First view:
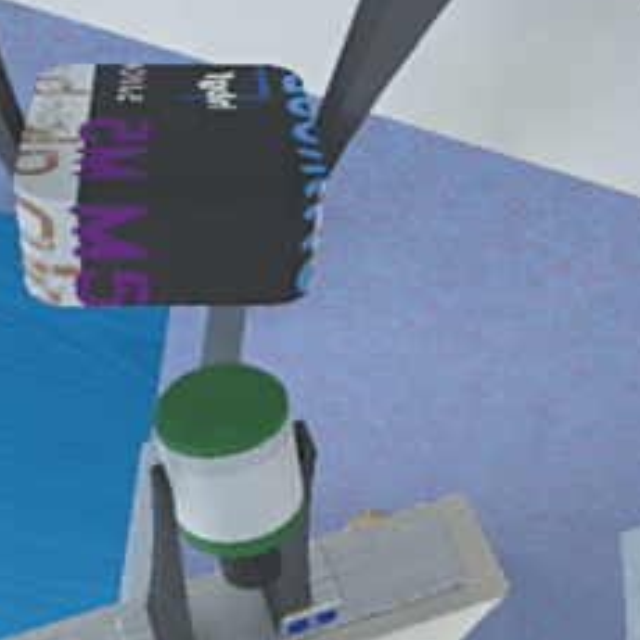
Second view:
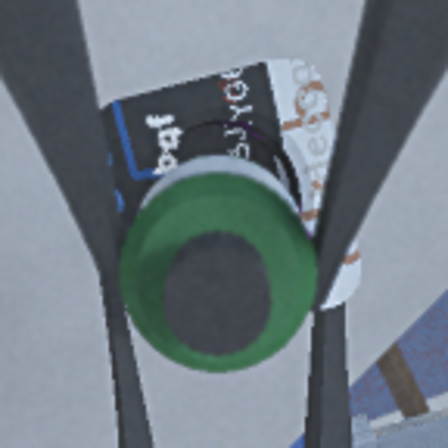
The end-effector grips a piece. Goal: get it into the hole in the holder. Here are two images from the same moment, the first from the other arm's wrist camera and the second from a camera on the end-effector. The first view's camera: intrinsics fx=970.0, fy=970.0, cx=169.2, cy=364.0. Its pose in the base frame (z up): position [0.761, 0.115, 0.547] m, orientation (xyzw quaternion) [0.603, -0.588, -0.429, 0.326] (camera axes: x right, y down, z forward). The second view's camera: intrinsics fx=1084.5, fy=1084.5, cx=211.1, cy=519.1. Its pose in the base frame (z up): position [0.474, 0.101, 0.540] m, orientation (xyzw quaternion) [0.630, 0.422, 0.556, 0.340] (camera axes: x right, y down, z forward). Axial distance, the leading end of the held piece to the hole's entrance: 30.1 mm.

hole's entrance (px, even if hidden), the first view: [170, 220]
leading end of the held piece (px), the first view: [216, 394]
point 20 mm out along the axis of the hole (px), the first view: [170, 326]
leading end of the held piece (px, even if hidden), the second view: [218, 240]
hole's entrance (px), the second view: [227, 200]
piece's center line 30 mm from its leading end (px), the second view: [217, 284]
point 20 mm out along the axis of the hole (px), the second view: [249, 193]
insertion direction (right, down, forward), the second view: [-0.15, -0.23, 0.96]
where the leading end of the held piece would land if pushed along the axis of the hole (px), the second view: [190, 244]
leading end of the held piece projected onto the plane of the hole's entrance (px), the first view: [223, 239]
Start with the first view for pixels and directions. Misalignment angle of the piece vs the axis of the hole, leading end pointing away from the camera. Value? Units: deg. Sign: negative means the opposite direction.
7.4
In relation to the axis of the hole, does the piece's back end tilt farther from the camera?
no
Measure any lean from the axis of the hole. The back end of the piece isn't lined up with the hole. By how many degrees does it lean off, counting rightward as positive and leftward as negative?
+11.3°
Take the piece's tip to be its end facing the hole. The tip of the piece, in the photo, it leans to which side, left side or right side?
left
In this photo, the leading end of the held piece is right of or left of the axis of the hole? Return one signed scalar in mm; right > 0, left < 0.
8
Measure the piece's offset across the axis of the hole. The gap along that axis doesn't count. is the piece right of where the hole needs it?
yes
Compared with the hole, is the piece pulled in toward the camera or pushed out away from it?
Pulled in
